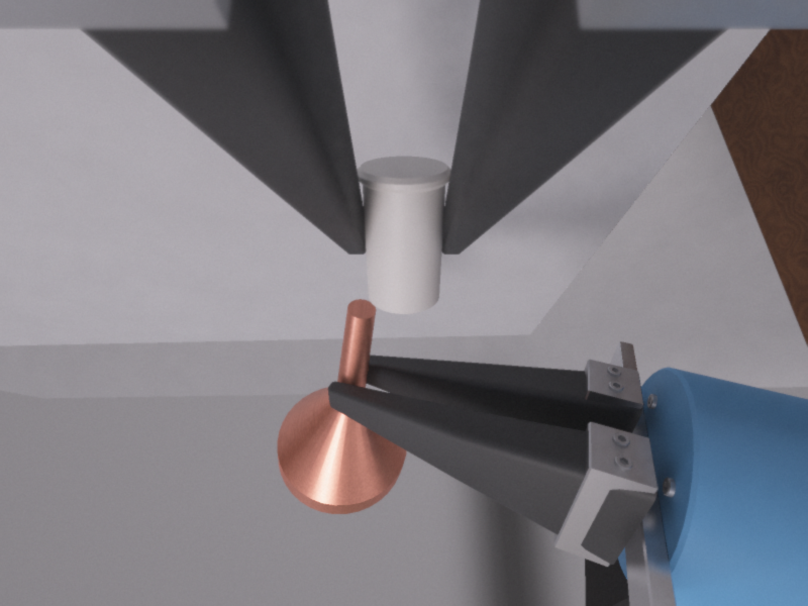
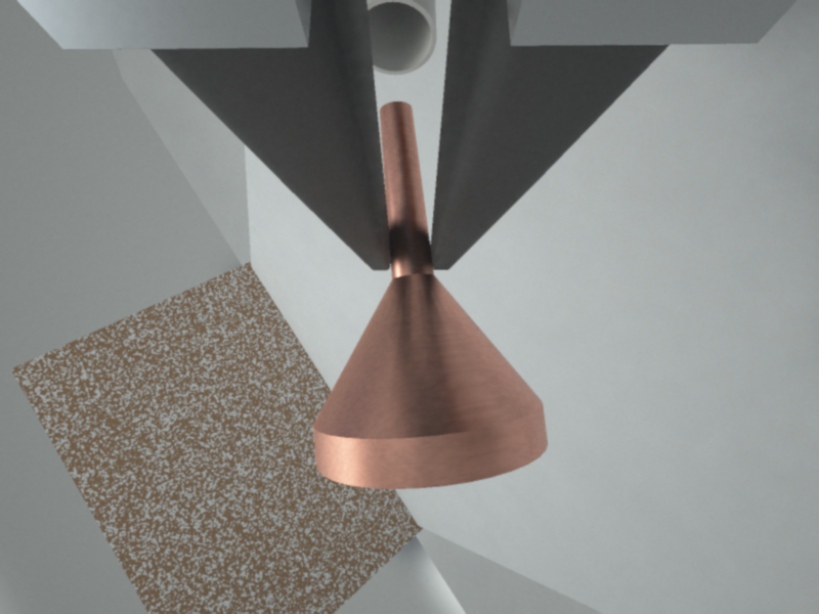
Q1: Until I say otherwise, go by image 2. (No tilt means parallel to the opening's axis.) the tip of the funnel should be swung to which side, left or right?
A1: right
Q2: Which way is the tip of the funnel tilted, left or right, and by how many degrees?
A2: Left, 6 degrees
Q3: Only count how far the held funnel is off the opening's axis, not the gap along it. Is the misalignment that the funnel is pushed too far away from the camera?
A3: Yes
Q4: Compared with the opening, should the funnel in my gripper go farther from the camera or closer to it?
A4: It should go closer to the camera.
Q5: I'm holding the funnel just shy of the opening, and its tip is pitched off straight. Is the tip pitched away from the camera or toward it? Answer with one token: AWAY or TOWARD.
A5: TOWARD
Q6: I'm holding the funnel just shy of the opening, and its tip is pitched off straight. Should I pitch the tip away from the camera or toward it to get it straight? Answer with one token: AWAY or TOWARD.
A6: AWAY
